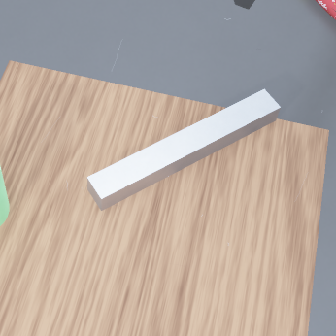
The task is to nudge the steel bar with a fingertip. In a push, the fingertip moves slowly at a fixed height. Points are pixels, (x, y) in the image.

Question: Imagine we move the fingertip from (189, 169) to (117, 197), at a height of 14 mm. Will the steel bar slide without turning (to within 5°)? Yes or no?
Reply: Yes
